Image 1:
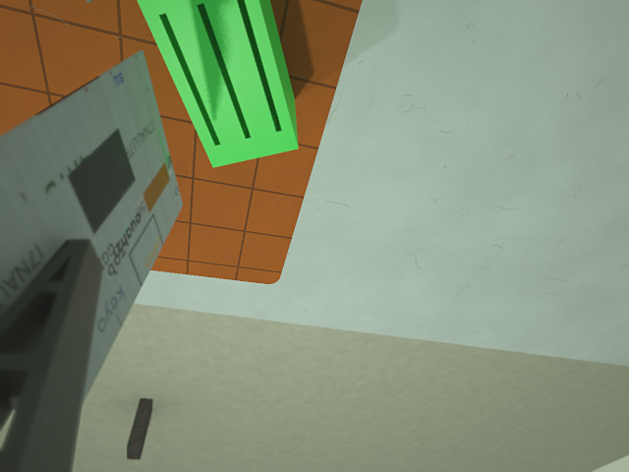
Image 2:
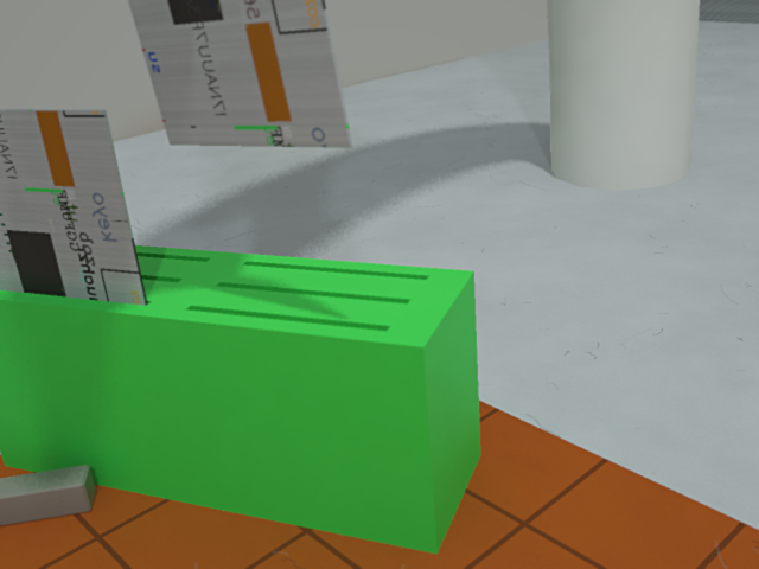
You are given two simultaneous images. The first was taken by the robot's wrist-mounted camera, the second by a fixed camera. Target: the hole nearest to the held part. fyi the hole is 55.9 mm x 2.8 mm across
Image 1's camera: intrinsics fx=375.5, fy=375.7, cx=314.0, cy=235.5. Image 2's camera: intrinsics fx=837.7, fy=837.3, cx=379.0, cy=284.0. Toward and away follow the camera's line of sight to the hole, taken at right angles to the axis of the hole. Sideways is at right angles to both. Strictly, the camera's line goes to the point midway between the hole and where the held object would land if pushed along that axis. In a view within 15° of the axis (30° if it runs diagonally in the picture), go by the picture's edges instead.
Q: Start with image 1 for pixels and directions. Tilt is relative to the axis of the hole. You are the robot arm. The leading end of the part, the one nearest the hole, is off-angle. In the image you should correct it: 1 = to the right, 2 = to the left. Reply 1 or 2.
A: 2
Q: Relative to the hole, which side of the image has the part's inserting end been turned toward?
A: Right
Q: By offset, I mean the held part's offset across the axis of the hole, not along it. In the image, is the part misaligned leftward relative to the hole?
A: Yes
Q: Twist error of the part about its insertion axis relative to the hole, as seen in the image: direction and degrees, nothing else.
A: clockwise 12°
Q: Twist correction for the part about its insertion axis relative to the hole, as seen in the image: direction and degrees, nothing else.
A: counterclockwise 12°
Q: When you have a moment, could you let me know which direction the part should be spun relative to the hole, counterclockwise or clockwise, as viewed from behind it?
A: Counterclockwise
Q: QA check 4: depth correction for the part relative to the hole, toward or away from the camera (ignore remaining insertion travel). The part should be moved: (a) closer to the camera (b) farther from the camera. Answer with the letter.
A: a
